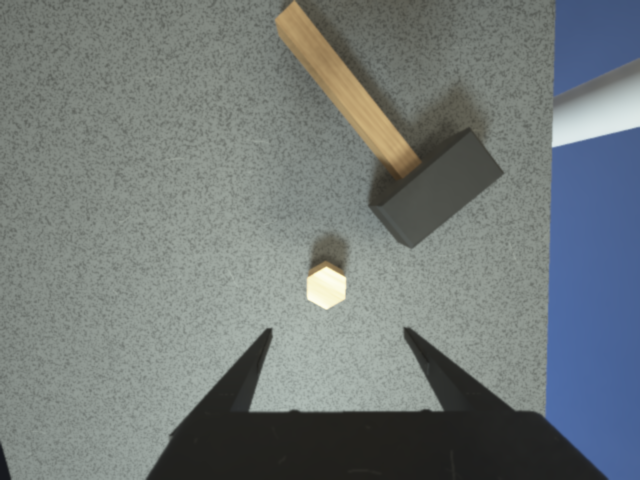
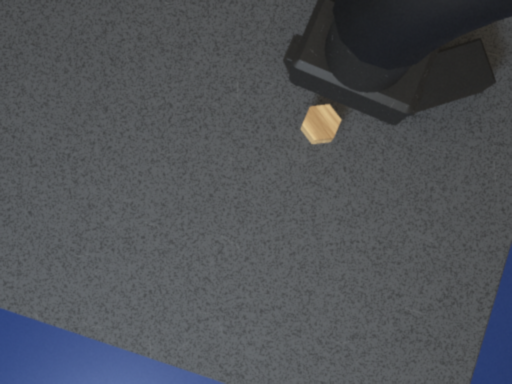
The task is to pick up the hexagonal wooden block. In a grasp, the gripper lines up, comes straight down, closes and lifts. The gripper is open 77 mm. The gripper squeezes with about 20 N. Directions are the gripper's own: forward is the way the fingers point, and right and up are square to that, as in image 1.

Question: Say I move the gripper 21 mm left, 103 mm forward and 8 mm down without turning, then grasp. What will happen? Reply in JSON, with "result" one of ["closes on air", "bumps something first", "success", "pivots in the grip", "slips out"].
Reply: {"result": "success"}

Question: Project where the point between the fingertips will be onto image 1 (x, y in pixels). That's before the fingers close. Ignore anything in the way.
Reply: (308, 290)

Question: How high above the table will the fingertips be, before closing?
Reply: 17 mm

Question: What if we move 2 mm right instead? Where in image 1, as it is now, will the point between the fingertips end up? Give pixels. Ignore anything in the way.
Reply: (342, 332)

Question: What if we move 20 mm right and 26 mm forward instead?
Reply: (364, 313)
